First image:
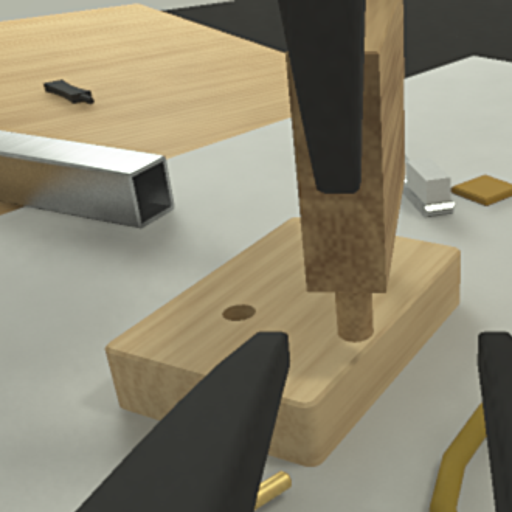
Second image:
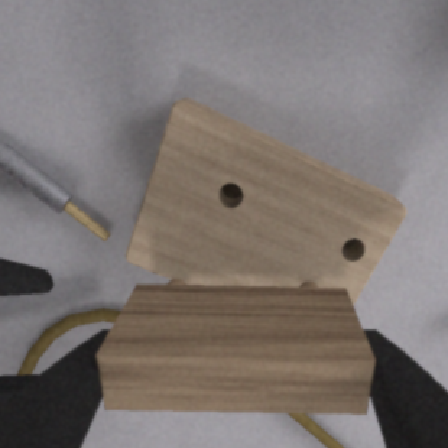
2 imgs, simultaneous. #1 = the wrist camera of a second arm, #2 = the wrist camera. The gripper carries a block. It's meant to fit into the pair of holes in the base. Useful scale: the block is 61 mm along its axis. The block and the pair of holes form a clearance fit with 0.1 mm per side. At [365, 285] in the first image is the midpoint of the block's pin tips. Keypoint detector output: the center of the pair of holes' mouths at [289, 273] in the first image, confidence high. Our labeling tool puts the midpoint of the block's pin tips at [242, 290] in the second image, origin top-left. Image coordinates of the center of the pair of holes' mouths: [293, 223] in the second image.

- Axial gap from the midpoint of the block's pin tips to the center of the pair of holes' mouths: 5.7 mm
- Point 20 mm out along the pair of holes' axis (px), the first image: [282, 201]
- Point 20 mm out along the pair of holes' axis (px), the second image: [297, 241]
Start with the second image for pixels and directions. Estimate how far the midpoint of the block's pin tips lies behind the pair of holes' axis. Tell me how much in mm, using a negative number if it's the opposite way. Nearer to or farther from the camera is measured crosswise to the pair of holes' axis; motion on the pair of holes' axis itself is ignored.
20.8
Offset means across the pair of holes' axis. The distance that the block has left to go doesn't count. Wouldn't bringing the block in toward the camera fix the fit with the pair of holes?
Yes
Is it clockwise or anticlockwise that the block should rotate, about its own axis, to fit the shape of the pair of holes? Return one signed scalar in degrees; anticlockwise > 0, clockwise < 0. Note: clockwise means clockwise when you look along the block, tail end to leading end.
-22
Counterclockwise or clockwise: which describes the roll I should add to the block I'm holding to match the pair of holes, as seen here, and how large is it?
Clockwise, 22°.
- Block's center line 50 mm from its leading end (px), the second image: [237, 362]
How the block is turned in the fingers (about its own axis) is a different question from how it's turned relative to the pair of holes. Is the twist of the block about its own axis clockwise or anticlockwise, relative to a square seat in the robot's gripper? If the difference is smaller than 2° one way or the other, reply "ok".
ok
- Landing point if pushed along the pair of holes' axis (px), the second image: [243, 284]
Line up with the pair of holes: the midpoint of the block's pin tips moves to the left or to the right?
Right
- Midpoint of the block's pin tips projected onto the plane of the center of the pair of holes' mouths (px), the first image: [366, 306]
